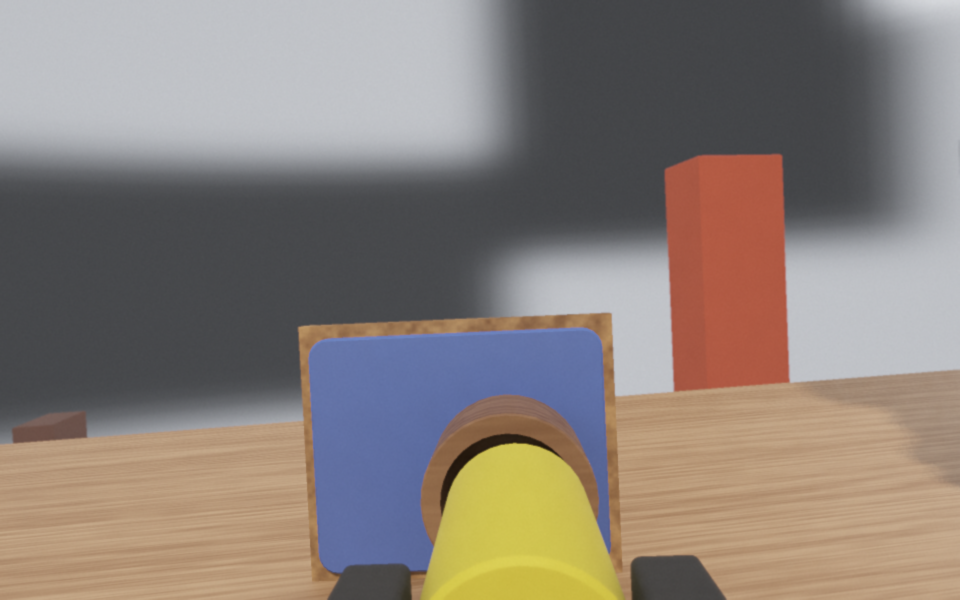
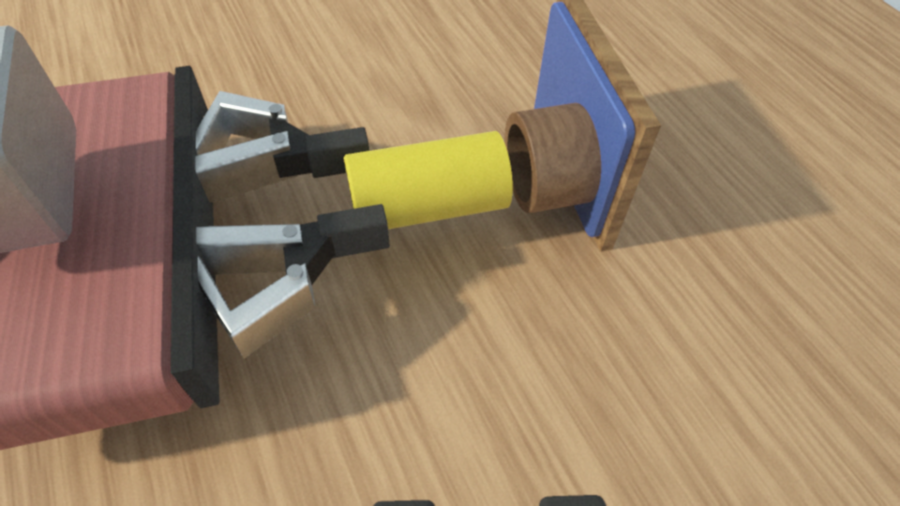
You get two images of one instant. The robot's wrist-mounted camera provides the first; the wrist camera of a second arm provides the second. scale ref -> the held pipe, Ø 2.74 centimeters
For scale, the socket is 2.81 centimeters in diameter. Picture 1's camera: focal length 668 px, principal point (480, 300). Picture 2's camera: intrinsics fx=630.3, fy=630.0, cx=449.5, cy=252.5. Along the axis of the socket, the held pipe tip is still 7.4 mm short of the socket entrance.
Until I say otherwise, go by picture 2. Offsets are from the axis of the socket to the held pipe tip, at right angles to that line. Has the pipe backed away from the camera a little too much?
No
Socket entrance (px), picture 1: (509, 502)
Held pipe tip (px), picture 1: (517, 514)
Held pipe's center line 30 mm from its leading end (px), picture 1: (520, 585)
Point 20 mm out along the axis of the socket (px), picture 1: (509, 540)
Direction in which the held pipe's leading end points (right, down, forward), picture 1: [0.04, -0.03, 1.00]
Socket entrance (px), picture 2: (519, 163)
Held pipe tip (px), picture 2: (500, 169)
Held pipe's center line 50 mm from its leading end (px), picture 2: (360, 193)
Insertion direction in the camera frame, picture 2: [0.97, -0.18, 0.15]
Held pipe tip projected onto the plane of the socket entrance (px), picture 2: (520, 166)
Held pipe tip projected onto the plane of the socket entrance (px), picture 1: (516, 502)
